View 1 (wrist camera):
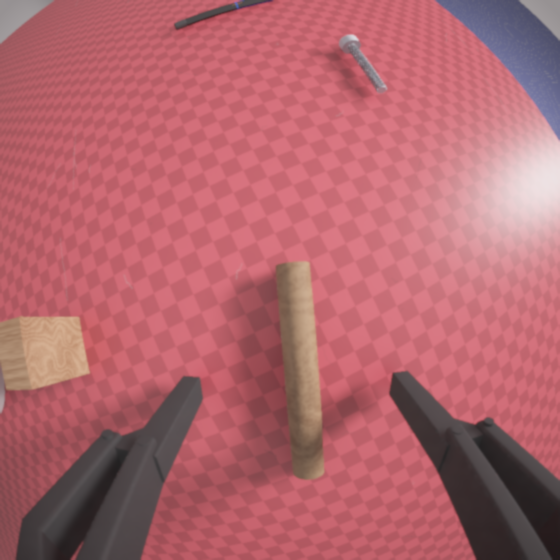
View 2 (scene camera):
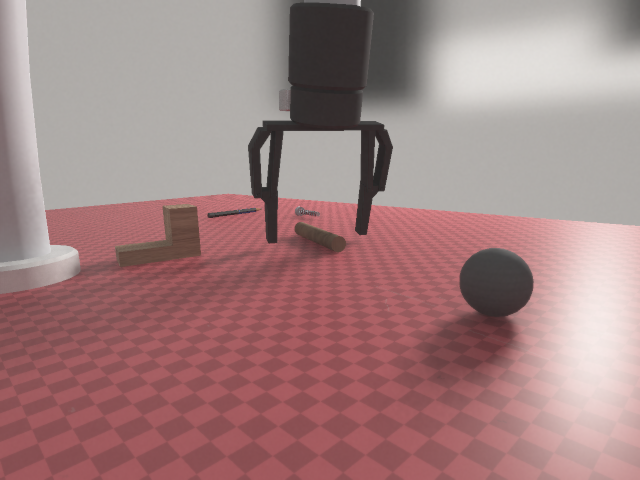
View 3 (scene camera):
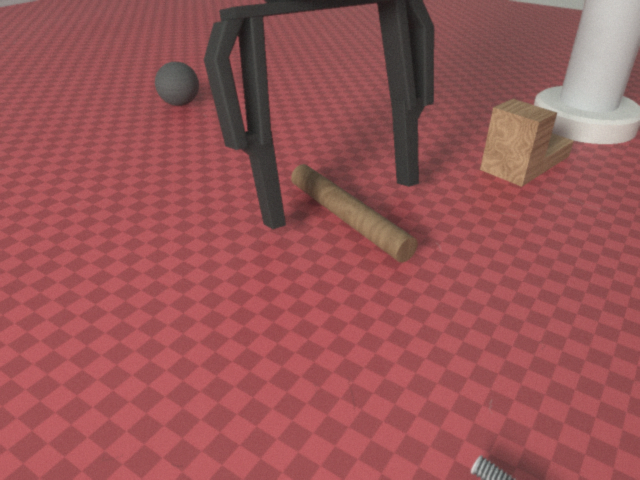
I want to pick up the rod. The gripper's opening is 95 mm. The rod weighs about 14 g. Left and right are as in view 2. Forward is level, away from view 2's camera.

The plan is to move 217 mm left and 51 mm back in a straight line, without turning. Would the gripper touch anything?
Yes.
